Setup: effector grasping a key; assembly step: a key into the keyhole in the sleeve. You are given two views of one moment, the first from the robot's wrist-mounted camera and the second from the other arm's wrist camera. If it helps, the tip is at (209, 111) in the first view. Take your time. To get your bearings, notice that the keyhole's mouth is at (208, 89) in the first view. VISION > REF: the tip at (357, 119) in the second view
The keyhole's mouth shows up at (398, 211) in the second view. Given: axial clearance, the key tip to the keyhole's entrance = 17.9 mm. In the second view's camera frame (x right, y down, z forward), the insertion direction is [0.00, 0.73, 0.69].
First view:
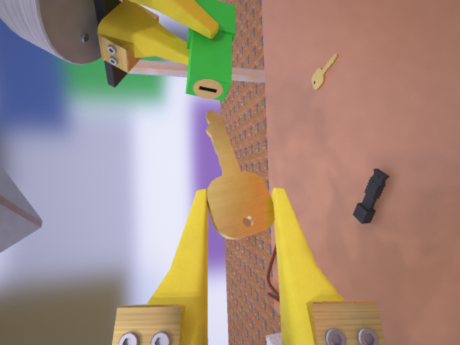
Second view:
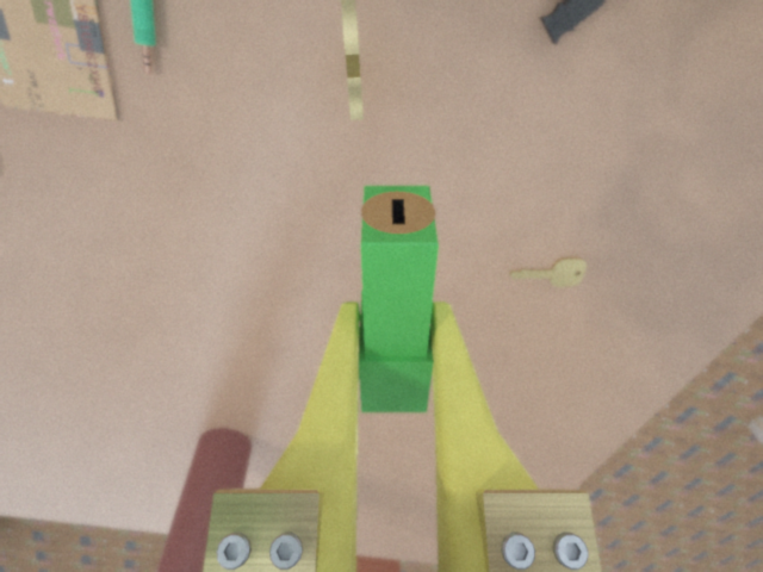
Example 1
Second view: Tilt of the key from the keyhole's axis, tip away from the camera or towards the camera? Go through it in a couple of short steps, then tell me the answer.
If it were straight, the key would be seen about 67° from end-on
It's seen about 85° from end-on
Its tail end leans 85 - 67 = 18° away from the camera, so its tip points towards the camera
Answer: towards
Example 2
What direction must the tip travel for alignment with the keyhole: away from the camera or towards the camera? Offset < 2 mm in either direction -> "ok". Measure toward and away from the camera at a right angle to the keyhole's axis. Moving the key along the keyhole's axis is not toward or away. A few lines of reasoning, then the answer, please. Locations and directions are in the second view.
The second view: tip at (357, 119), keyhole at (398, 211)
The first view: tip at (209, 111), keyhole at (208, 89)
Let g be the gap along the axis, d the offset away from the second view's camera, and s the offset to the right in the second view
s ≈ -7.1 mm
In the second view it looks 14.5 mm out along the axis: 0.83 g + 0.56 d + 0.03 s = 14.5
In the first view it looks 1.0 mm across the axis (right is positive): 0.98 d - 0.18 s = 1.0
Solving: g = 17.9 mm, d = -0.3 mm
Answer: ok
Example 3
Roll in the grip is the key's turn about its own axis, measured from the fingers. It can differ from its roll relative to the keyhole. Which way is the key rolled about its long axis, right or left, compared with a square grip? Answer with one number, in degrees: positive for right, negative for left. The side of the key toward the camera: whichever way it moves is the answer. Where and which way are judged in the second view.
-14
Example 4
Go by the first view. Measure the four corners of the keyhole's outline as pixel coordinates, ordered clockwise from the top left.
(199, 85), (217, 89), (216, 92), (198, 89)
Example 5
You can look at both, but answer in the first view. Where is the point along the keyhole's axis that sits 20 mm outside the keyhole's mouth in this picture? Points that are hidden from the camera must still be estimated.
(206, 124)
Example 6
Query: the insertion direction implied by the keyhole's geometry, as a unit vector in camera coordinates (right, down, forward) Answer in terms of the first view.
[0.01, -0.92, 0.39]
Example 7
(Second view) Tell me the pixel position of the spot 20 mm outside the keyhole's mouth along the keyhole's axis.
(401, 105)
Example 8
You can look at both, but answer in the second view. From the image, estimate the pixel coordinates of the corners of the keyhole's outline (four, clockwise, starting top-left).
(391, 199), (403, 199), (405, 224), (392, 224)
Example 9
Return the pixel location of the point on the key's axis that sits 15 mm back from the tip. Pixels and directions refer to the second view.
(348, 10)
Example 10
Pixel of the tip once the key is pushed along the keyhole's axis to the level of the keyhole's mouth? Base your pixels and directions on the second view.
(360, 212)
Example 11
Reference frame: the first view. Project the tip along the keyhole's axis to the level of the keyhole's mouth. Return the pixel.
(210, 79)
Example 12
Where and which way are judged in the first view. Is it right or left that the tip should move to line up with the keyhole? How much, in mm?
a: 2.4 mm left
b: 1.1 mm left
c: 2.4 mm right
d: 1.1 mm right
b
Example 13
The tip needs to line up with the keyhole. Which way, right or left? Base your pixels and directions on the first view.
left
